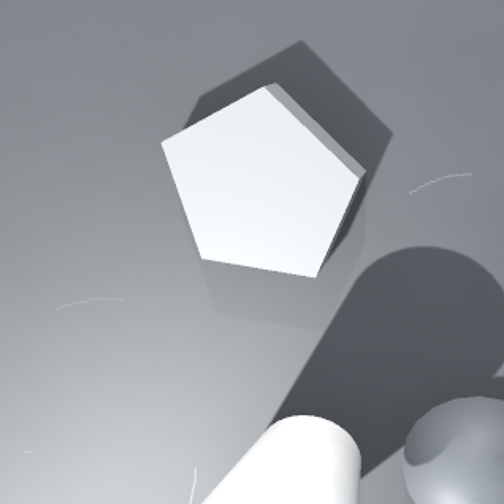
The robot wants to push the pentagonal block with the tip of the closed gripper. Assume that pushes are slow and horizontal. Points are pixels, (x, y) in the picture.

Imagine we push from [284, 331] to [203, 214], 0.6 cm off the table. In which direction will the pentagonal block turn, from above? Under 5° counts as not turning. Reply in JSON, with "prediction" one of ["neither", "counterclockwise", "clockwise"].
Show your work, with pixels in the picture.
In the picture, it goes mostly up.
The center of mass is at [267, 187].
The push's line passes left of the center of mass.
Pushing up, left of the center of mass, turns it clockwise.
Answer: {"prediction": "clockwise"}
